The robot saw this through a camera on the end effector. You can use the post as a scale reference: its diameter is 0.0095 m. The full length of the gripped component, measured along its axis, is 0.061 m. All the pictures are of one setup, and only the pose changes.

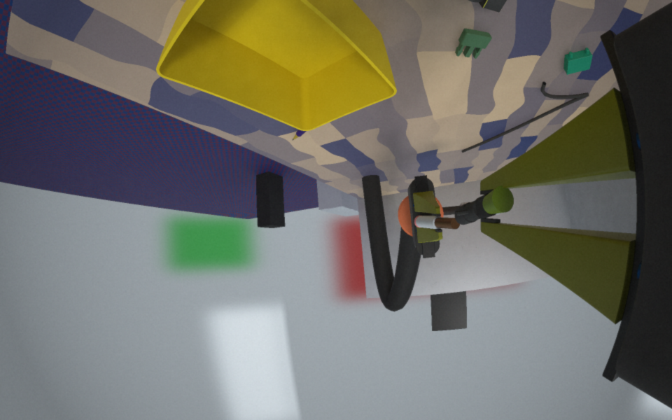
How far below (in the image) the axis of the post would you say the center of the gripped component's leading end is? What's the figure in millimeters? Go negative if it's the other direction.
-6

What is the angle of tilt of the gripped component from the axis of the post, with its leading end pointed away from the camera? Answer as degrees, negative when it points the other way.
14

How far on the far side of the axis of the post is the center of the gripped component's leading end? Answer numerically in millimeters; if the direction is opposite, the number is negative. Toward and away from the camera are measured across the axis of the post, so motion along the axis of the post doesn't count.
-4

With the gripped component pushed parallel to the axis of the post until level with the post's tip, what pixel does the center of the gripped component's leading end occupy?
(451, 215)

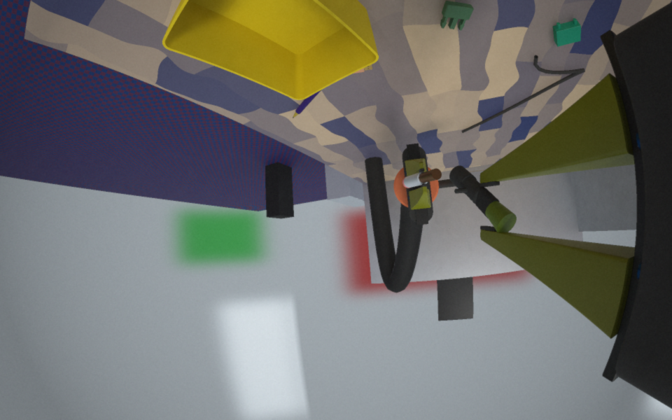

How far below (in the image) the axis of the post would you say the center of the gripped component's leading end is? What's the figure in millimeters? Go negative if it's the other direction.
4

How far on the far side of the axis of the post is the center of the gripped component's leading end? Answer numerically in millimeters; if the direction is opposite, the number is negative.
2

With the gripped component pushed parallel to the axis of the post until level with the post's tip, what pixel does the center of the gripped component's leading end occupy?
(439, 178)

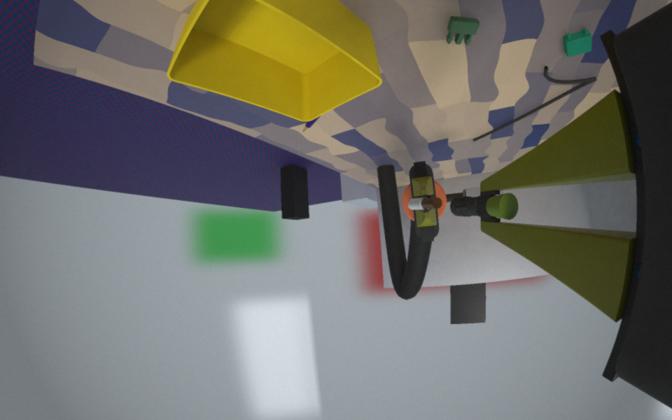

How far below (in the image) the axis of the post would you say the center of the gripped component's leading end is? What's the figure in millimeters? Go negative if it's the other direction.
3

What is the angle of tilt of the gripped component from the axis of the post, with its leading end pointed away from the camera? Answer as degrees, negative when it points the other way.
0

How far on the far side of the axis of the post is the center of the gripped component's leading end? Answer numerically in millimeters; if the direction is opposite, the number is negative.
5

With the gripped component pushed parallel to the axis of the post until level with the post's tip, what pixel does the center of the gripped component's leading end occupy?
(442, 206)

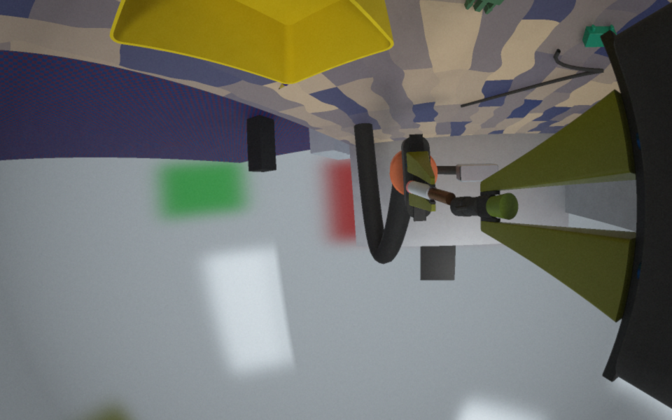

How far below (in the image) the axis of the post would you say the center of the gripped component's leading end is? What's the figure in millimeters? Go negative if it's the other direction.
4

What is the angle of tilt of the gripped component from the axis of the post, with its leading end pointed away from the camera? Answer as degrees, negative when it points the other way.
11

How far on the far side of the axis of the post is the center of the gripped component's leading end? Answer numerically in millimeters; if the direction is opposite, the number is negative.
7

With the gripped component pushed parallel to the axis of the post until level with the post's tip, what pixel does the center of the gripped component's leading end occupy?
(456, 205)

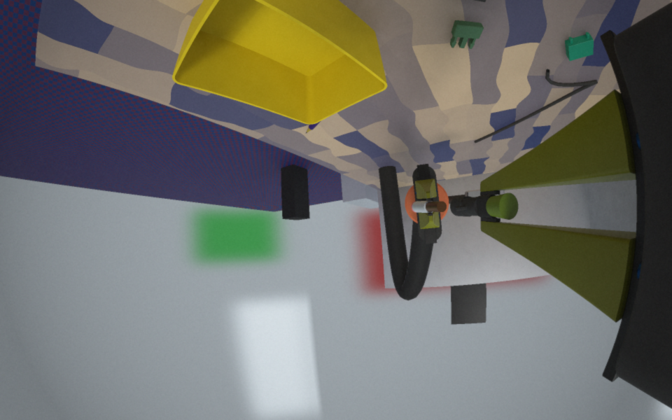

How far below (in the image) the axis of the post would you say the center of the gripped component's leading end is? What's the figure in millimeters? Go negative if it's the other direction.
0

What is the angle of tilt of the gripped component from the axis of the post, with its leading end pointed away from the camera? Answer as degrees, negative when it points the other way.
0

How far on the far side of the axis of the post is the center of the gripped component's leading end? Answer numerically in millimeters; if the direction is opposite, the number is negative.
0

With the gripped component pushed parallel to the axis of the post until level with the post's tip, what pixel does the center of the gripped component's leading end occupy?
(441, 206)

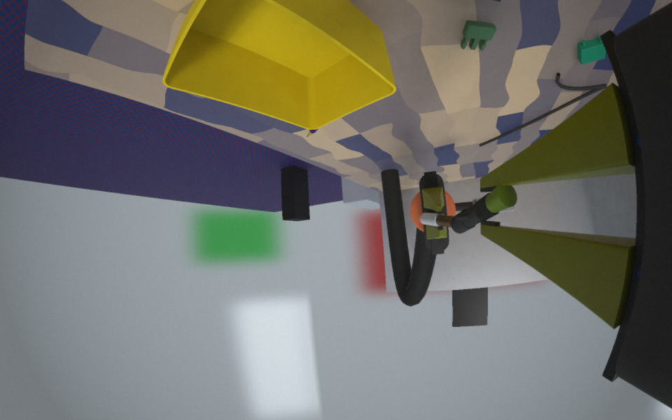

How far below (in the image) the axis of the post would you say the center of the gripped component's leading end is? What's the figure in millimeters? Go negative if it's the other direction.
1

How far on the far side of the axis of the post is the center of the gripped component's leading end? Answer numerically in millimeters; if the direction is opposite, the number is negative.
-4

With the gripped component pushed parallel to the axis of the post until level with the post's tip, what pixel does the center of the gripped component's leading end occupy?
(449, 223)
